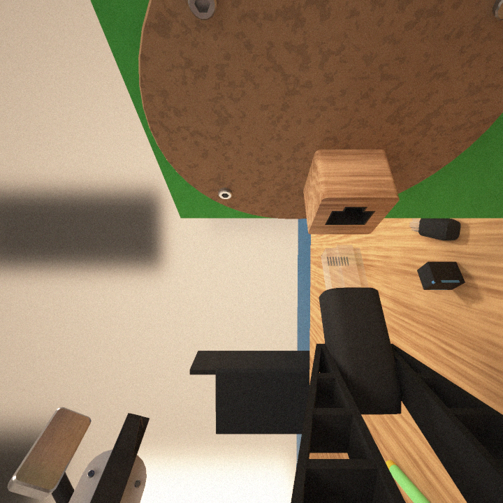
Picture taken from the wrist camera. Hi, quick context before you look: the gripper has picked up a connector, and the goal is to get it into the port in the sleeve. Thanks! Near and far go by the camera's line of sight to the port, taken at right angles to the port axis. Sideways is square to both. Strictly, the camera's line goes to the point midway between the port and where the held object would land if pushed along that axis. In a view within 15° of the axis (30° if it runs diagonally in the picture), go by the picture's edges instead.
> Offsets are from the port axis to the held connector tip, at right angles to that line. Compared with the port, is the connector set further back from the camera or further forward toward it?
Further back
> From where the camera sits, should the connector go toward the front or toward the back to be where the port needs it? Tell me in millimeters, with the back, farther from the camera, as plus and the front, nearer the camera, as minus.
-11 mm
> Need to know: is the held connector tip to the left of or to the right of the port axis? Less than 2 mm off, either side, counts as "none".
left
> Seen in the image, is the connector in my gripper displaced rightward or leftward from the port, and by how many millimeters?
Leftward, 5 mm
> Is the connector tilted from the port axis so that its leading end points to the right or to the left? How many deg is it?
left, 1°
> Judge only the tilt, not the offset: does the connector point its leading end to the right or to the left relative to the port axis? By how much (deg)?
left, 1°
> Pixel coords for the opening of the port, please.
(349, 218)
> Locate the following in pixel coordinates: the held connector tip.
(339, 251)
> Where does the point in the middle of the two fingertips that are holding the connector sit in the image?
(352, 355)
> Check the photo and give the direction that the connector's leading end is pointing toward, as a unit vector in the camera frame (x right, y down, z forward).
[-0.01, -0.89, 0.45]
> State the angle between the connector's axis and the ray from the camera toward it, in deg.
66°
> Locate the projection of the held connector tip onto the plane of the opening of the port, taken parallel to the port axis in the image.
(337, 235)
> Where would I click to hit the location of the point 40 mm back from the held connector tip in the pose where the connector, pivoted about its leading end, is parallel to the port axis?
(360, 378)
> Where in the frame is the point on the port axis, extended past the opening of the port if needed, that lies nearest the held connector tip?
(352, 235)
